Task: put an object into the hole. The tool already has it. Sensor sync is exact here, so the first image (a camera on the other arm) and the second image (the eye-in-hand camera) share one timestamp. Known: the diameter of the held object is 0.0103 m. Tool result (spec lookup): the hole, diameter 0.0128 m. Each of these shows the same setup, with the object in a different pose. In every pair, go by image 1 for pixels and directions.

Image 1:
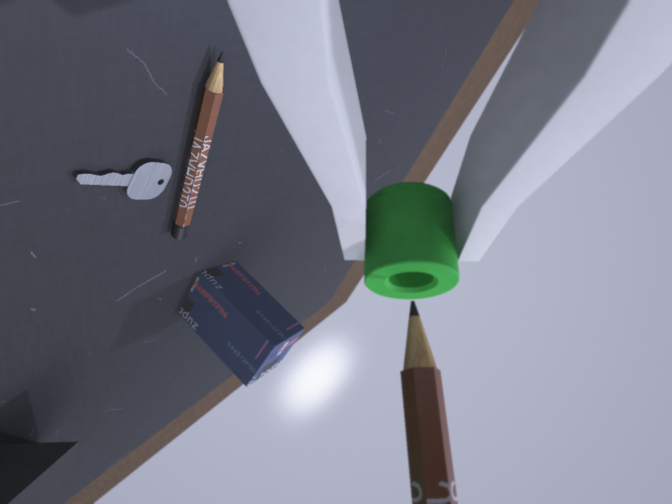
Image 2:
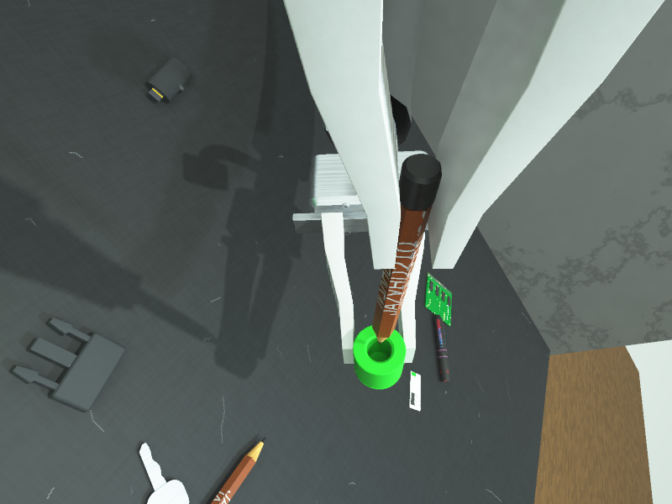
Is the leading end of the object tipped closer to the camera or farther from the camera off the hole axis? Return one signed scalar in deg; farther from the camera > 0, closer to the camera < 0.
-1
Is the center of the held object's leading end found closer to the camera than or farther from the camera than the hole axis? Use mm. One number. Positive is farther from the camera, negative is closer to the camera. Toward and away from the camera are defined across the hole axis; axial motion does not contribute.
-0.8
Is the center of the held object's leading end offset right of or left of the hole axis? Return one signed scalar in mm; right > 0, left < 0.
0.2

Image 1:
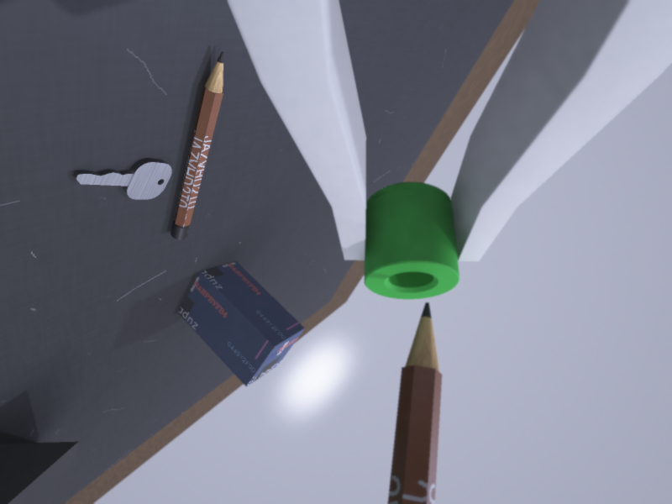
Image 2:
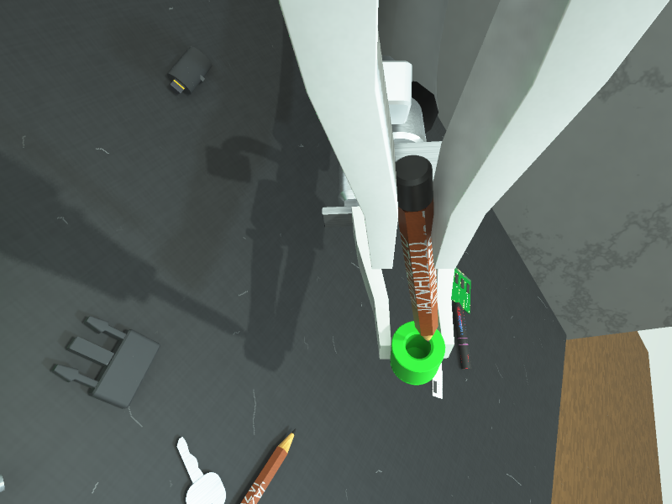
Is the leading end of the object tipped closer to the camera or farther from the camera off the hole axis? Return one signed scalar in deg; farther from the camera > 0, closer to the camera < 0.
2
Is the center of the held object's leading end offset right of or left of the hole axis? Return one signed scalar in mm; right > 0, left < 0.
4.1

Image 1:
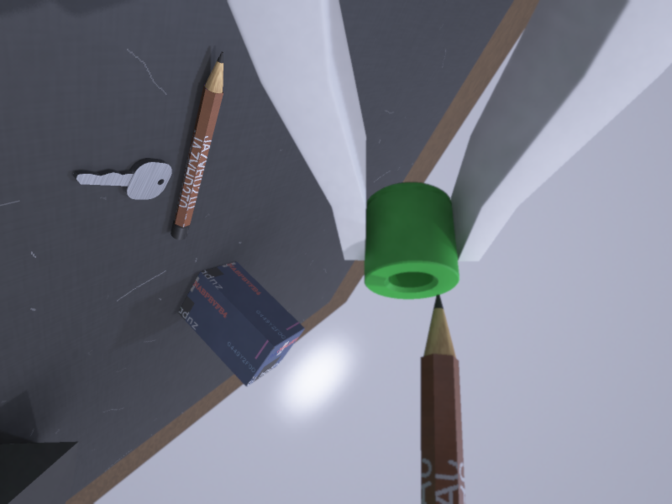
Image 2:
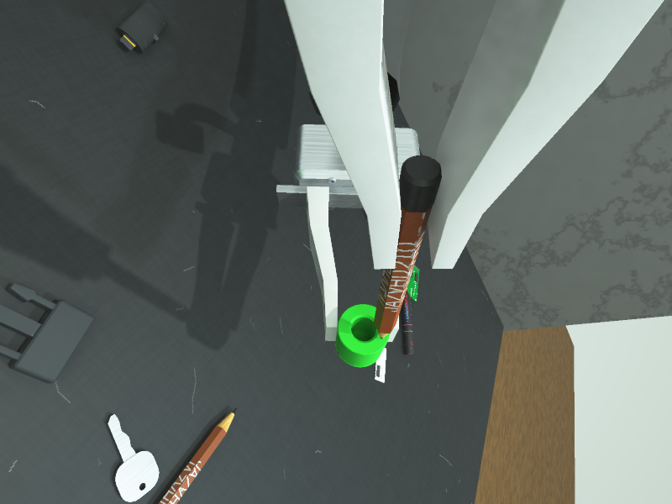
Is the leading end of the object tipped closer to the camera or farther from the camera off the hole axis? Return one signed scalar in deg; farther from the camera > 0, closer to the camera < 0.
2
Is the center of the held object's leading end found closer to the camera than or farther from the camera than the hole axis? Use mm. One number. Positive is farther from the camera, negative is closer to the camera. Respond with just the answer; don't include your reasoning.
6.5
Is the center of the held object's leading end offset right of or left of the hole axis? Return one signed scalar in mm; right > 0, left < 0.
7.4

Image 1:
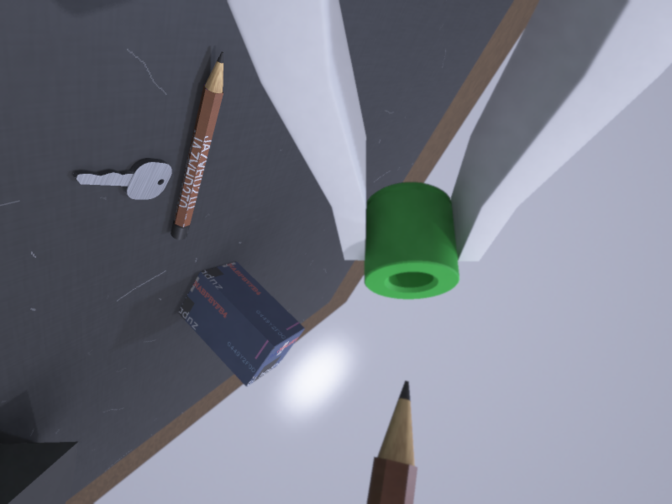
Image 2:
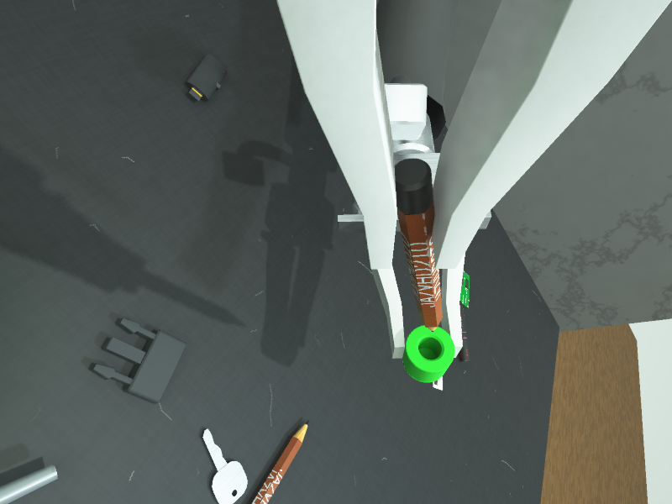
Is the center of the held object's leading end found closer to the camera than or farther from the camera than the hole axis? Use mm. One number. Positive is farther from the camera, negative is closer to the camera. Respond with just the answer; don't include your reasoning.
-0.4
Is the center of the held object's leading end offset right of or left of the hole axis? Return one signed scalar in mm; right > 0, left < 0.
-2.2
